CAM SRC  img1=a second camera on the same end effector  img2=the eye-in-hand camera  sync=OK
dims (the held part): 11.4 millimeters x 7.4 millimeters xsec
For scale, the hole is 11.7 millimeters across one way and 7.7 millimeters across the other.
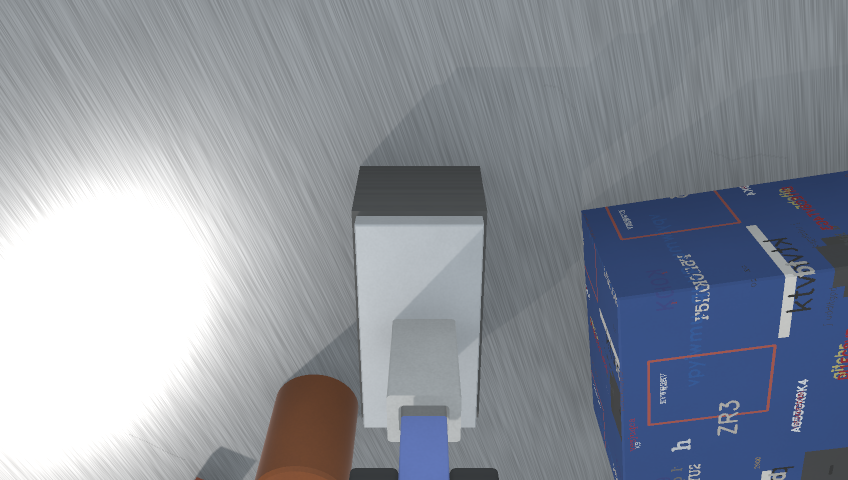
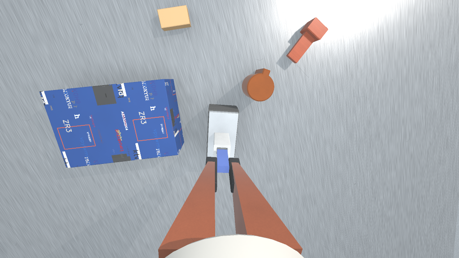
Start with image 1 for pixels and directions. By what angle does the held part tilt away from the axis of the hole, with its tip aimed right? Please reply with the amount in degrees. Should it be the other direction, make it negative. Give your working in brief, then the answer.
Tip at (424, 427)
10 mm back along its center line: (424, 456)
If it were straight, that would be at (424, 456)
The difference has a component of 0.0 px left
At about 4.23 px/mm, that's 0.0 / 4.23 = 0.0 mm
Its back end leans asin(0.0 / 10) = 0° that way
So: 0

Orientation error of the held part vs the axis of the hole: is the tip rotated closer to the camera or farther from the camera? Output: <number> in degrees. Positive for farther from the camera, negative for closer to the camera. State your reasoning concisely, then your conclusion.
Tip at (424, 427)
10 mm back along its center line: (424, 456)
If it were straight, that would be at (424, 456)
The difference has a component of 0.1 px farther from the camera
At about 3.27 px/mm, that's 0.1 / 3.27 = 0.0 mm
Its back end leans asin(0.0 / 10) = 0° that way
So: 0

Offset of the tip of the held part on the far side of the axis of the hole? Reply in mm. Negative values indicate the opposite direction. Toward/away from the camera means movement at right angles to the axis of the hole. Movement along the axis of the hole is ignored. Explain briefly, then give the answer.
Image 1: tip at (424, 427), hole at (423, 419)
Image 2: tip at (222, 152), hole at (221, 151)
Let g be the gap along the axis, d the offset away from image 1's camera, and s the offset to the right in image 1
s ≈ 0.0 mm
In image 1 it looks 2.1 mm out along the axis: 0.64 g + 0.77 d = 2.1
In image 2 it looks 1.4 mm out along the axis: 0.46 g - 0.88 d - 0.11 s = 1.4
Solving: g = 3.2 mm, d = 0.1 mm
So: 0.1

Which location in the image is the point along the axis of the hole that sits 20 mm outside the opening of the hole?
(423, 477)

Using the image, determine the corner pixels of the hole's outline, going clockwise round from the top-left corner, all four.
(400, 407), (447, 407), (446, 431), (401, 431)

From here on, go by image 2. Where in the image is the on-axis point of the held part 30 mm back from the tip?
(222, 167)

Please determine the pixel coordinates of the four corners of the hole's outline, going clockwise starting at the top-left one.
(216, 147), (227, 148), (226, 154), (216, 153)

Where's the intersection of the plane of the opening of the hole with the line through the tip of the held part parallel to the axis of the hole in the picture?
(221, 151)

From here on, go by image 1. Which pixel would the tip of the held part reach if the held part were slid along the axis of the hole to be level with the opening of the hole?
(424, 419)
